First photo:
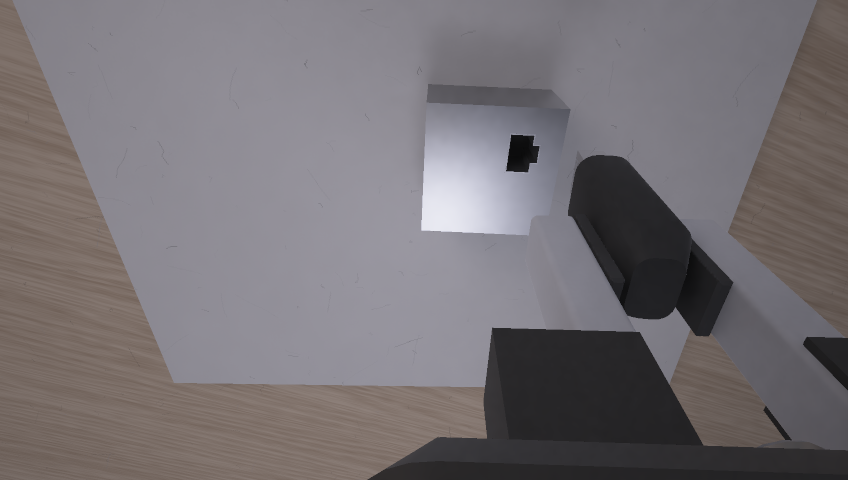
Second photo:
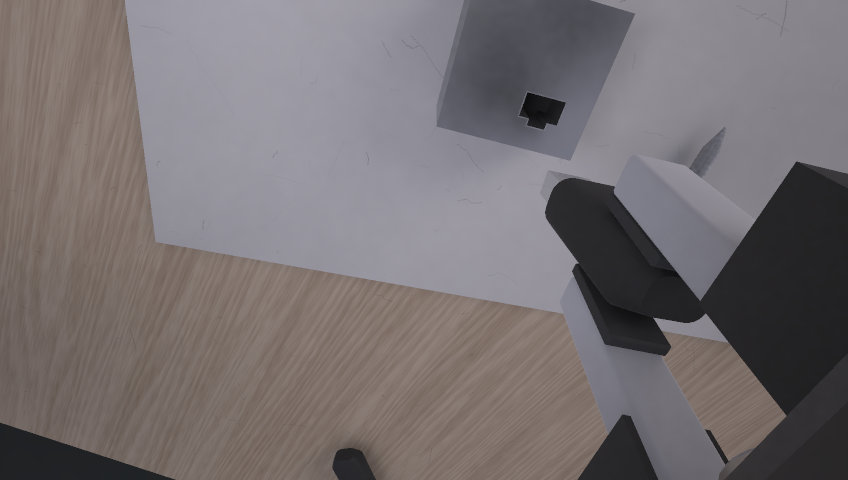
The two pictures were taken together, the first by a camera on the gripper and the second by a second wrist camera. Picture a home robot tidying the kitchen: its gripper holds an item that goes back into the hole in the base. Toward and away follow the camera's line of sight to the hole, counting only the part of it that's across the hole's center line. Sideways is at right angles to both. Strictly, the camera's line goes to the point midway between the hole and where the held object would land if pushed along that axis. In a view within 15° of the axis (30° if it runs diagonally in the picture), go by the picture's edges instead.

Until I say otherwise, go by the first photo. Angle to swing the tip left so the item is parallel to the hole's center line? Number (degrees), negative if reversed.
3
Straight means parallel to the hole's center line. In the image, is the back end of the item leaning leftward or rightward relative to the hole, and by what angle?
Leftward, 3°
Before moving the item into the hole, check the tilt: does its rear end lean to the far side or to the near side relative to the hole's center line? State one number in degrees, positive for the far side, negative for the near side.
-6
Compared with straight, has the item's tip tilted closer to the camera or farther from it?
Farther from the camera.
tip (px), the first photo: (586, 171)
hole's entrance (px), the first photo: (519, 153)
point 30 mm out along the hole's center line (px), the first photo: (537, 193)
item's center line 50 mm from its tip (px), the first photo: (643, 271)
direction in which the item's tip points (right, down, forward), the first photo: [0.13, -0.46, 0.88]
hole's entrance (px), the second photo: (542, 109)
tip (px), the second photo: (563, 185)
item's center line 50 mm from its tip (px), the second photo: (660, 282)
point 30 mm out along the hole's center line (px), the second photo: (566, 140)
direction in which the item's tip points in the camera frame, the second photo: [-0.04, -0.43, 0.90]
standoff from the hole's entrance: 2.7 cm
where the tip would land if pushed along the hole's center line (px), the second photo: (543, 151)
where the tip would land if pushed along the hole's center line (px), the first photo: (562, 139)
